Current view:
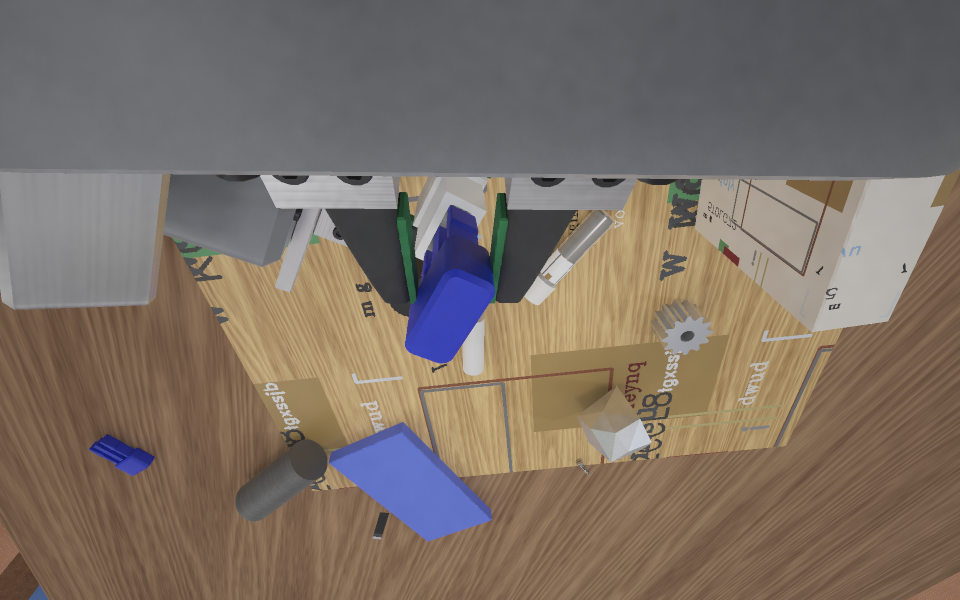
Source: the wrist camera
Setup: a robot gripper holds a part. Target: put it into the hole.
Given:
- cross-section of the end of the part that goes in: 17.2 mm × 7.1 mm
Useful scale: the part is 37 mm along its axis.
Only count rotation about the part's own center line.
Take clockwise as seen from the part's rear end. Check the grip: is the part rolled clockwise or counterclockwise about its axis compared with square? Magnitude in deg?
Clockwise, 27 degrees
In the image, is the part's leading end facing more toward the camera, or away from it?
Away
